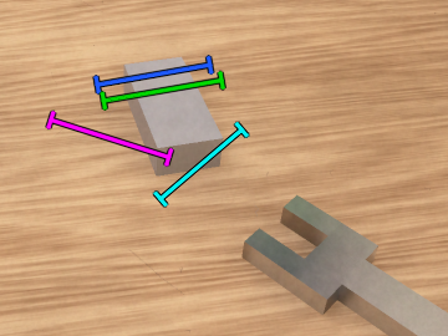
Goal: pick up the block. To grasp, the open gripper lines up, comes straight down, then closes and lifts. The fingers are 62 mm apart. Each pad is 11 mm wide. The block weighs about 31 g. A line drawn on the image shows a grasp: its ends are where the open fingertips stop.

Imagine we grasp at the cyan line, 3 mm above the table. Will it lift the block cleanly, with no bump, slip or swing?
No
